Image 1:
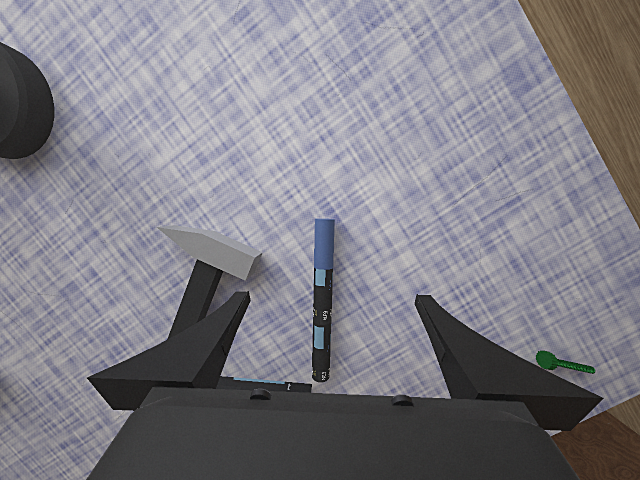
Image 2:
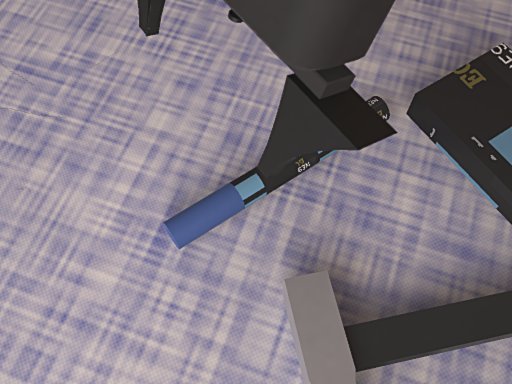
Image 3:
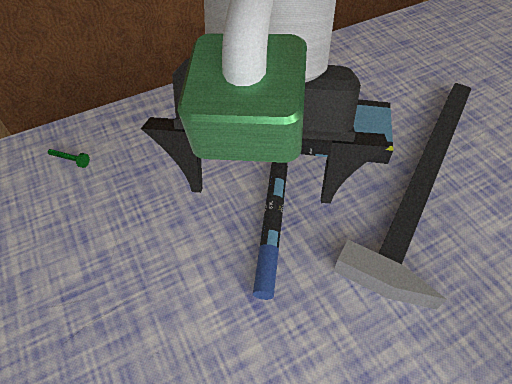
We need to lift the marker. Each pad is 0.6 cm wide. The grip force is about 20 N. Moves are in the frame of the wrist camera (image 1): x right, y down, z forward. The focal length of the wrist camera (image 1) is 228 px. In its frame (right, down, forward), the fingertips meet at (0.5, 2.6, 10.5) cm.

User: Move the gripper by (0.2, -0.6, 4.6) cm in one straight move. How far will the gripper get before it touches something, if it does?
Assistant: All the way

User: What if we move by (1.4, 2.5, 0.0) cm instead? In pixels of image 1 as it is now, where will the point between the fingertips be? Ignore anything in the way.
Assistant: (361, 352)

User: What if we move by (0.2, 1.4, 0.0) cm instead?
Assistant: (334, 328)

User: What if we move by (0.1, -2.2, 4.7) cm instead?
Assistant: (328, 247)

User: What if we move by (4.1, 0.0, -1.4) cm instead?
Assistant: (435, 306)

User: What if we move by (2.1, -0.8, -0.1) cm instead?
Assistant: (378, 279)

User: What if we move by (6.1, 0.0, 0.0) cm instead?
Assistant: (462, 297)

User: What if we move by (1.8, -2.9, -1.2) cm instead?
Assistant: (375, 232)

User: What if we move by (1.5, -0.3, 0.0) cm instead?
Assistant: (362, 290)
